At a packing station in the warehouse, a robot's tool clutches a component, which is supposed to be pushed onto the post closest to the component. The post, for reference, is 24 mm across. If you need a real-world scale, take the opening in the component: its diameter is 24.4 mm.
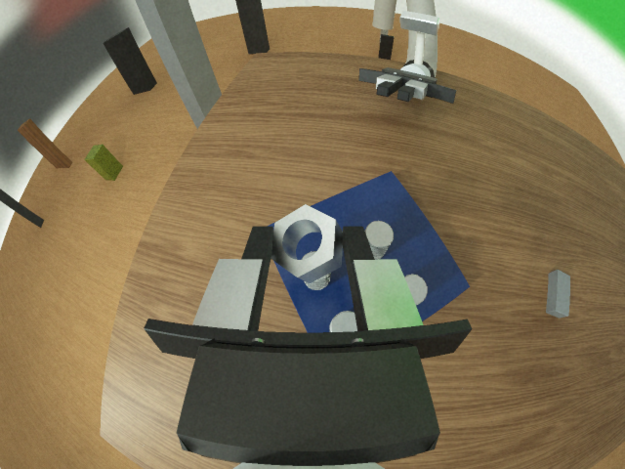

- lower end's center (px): (313, 249)
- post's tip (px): (315, 265)
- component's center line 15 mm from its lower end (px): (305, 242)
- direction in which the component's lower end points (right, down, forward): [0.33, 0.34, 0.88]
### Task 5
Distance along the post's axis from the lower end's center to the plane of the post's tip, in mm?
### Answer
Can't tell exactly from this far: about 20 to 39 mm. A closer look would settle it.
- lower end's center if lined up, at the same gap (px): (313, 255)
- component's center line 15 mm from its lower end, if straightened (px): (312, 240)
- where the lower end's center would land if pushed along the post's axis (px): (315, 260)
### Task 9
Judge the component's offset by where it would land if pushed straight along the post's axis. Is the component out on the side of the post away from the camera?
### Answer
Yes
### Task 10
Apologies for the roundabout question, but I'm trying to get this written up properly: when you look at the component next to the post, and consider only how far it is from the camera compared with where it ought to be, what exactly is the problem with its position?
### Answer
It's too far from the camera
